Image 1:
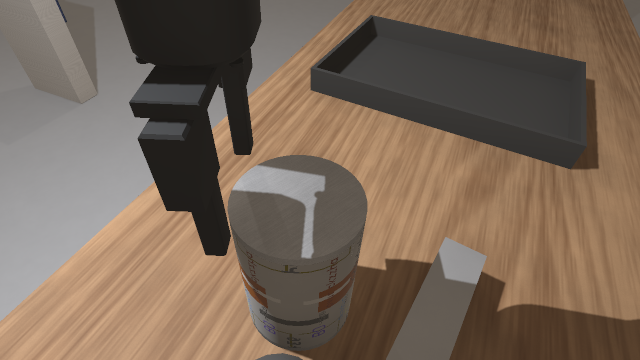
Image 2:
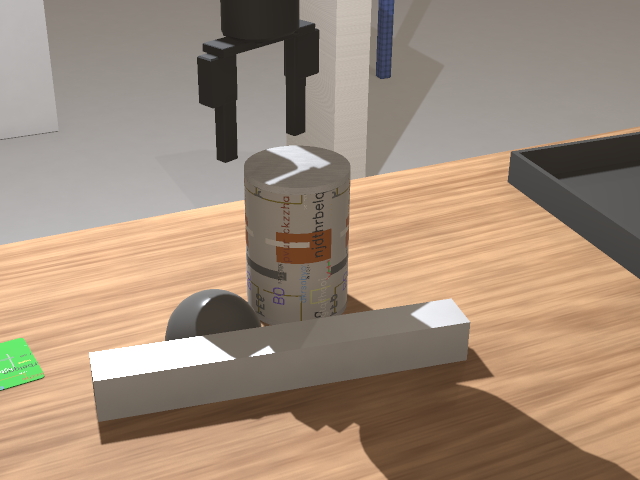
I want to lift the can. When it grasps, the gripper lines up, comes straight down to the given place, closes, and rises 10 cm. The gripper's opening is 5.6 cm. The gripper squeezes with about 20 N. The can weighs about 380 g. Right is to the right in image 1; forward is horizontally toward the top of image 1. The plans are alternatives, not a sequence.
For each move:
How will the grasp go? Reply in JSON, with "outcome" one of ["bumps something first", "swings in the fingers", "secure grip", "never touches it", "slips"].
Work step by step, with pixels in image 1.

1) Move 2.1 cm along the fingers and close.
Open fingertips: (227, 258) and (246, 180)
Their height above the table: 9.5 cm
Way in: clear.
The fingers overlap it by 1.5 cm from their tips.
They meet a corner or a slope.
That's too steep for friction to hold.
Answer: {"outcome": "slips"}

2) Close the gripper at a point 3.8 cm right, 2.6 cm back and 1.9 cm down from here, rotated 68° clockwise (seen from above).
Open fingertips: (249, 270) and (353, 239)
Their height above the table: 9.7 cm
Way in: a finger hits the can at (359, 229).
Answer: {"outcome": "bumps something first"}
